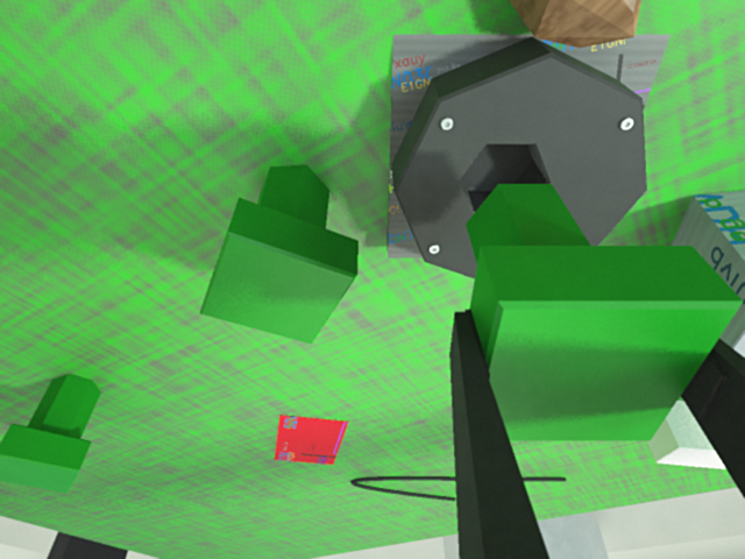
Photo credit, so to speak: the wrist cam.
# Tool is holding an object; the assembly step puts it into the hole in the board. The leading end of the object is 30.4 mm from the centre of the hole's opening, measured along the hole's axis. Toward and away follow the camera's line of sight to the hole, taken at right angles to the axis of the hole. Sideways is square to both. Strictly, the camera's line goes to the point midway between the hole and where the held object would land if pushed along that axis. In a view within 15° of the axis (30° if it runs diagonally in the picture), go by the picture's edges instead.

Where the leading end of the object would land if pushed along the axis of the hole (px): x=495, y=178
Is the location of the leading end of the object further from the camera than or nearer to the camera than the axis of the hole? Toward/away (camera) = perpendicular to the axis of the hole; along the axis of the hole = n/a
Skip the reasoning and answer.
Nearer
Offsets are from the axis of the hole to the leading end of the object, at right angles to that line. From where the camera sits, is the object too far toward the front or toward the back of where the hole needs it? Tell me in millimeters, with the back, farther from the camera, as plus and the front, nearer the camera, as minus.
-2.9 mm
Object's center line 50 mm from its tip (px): x=567, y=338
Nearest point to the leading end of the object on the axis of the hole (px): x=524, y=227
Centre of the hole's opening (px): x=503, y=182
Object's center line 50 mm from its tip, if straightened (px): x=567, y=338
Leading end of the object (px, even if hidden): x=515, y=222
